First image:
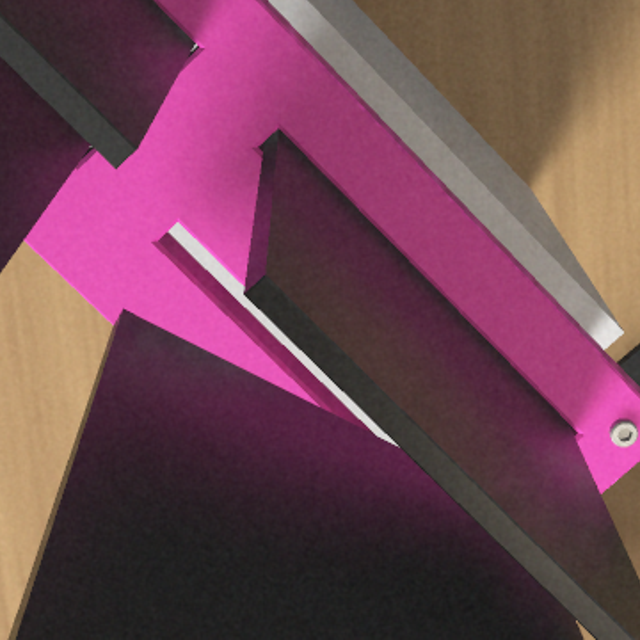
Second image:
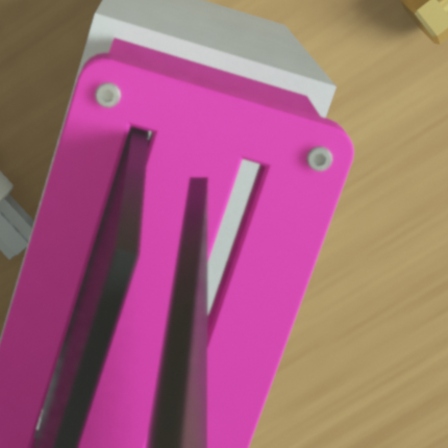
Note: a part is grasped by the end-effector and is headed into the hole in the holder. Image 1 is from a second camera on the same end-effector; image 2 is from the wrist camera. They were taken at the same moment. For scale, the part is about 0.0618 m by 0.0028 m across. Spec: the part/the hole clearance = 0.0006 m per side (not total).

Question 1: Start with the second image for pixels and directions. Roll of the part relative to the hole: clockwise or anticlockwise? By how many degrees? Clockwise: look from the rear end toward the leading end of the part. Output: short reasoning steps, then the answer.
Across its leading end, its midline runs from [189, 362] to [207, 363]
Matched to the hole, that would run from [190, 360] to [207, 365]
So it's rolled about 17° anticlockwise
Answer: Anticlockwise, 17°

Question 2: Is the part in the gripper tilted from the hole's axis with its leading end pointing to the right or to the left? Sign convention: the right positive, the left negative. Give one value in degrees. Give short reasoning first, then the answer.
Leading end at [198, 363]
20 mm back along its center line: [193, 422]
If it were straight, that would be at [202, 424]
The difference has a component of 8.5 px to the left
At about 7.04 px/mm, that's 8.5 / 7.04 = 1.2 mm
Its rear end leans asin(1.2 / 20) = 3° that way, so its leading end points to the right
Answer: 3
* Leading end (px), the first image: [324, 420]
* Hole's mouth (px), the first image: [323, 385]
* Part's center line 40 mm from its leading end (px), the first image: [345, 572]
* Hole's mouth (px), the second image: [196, 333]
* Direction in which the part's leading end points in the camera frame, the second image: [0.10, -0.22, 0.97]
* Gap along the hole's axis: 11.5 mm
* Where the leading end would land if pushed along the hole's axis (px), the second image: [196, 333]
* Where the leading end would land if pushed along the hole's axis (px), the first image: [323, 385]
